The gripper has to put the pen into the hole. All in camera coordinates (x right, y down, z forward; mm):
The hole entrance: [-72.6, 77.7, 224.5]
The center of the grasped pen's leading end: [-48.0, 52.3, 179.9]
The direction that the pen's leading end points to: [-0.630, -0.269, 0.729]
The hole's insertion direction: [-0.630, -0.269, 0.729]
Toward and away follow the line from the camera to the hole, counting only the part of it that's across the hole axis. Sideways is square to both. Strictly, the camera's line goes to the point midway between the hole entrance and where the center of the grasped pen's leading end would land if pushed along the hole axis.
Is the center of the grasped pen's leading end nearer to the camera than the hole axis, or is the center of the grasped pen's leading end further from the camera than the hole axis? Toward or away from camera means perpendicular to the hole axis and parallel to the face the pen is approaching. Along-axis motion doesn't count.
Nearer

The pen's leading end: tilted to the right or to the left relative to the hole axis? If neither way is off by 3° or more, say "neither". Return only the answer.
neither

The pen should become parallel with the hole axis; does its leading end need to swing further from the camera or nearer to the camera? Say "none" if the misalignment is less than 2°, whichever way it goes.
none
